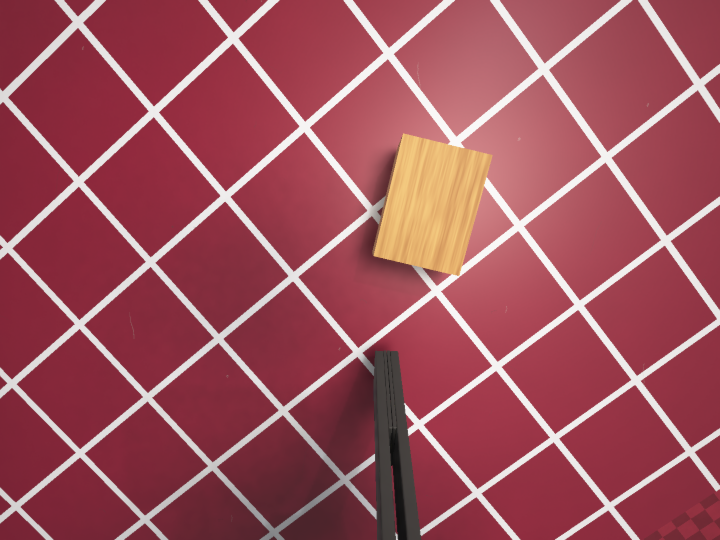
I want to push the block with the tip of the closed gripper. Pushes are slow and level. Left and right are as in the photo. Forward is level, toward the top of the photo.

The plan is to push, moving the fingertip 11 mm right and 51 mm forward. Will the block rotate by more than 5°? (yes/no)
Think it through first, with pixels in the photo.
The push goes from [385, 369] to [414, 247].
In the photo, it goes mostly up.
The center of mass is at [426, 208].
The push's line passes through the center of mass.
Pushing up, through the center of mass, slides it with almost no turn.
Answer: no

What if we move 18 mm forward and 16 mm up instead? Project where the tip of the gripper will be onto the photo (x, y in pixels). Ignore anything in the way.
[388, 339]

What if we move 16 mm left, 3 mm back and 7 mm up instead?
[346, 382]

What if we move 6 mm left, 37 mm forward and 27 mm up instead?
[372, 294]

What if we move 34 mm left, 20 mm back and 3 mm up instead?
[303, 417]
